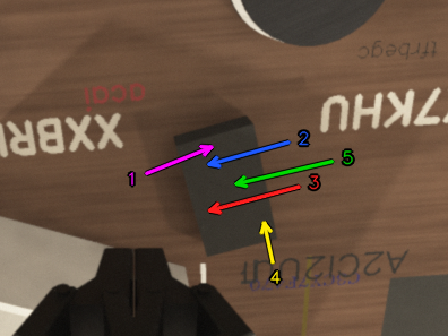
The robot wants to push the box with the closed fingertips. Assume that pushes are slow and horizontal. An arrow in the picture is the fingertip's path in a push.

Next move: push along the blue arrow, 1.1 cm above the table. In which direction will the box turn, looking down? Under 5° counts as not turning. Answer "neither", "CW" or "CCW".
CCW
